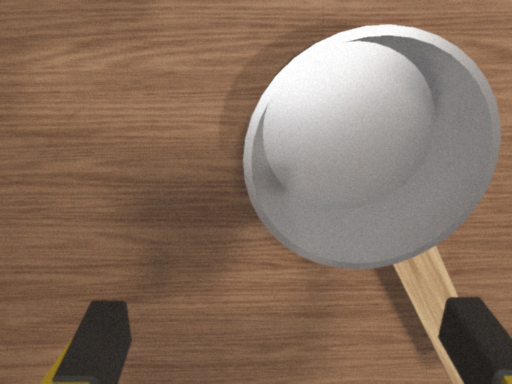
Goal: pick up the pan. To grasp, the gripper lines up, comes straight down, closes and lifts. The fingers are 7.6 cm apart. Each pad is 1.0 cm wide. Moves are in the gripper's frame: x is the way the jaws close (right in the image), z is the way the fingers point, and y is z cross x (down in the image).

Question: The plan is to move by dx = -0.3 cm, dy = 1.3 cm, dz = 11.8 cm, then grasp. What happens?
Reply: It swings in the fingers, since they grip too far from its center of mass.

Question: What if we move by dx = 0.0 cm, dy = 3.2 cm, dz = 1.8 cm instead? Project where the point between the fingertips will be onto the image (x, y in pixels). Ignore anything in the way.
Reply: (278, 363)

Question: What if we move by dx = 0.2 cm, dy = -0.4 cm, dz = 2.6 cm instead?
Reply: (286, 249)
